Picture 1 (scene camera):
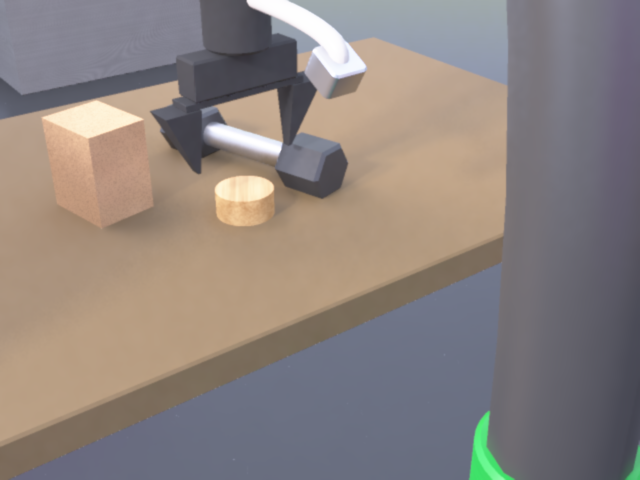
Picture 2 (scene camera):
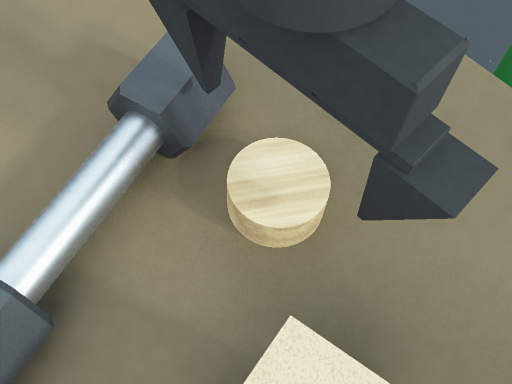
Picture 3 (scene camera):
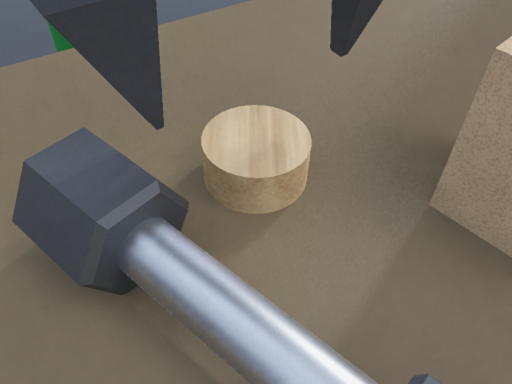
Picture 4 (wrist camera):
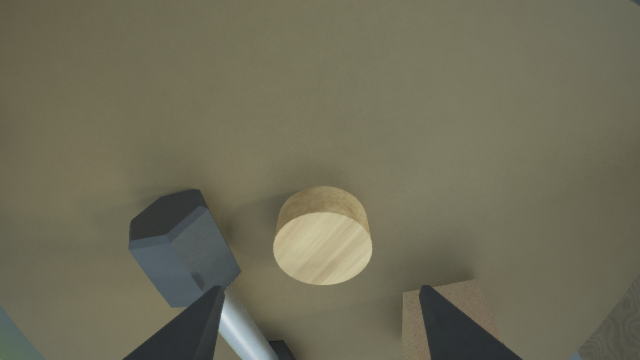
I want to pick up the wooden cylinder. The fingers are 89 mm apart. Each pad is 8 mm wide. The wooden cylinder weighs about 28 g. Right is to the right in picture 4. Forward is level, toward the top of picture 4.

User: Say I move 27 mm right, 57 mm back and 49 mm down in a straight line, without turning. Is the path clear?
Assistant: No
